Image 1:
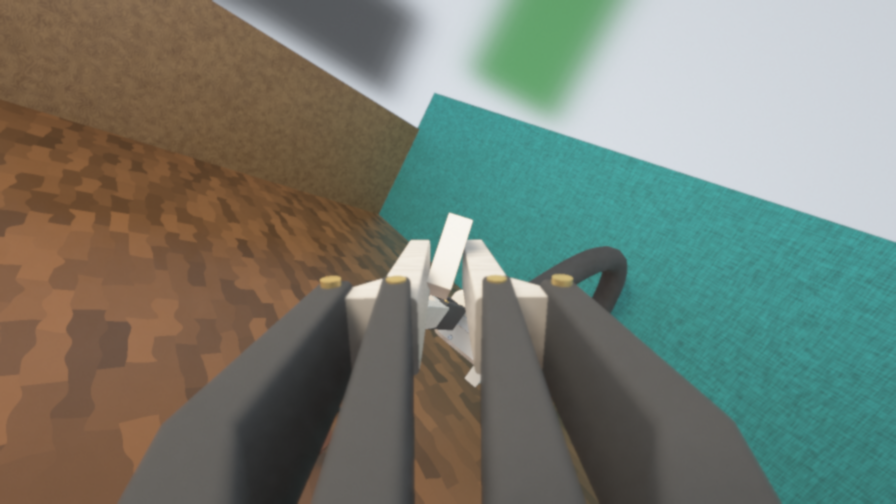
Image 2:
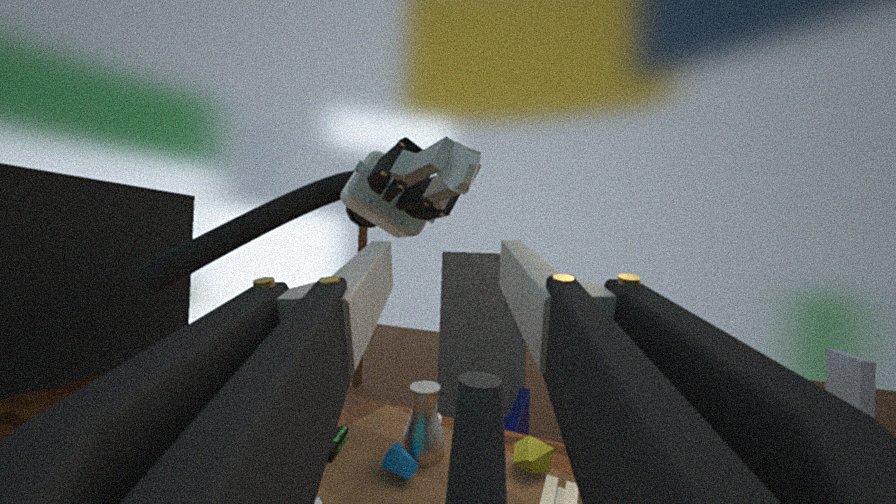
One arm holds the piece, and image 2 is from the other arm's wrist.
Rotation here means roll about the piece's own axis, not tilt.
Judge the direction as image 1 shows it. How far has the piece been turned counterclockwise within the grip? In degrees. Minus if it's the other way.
-18.1
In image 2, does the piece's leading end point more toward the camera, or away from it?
toward
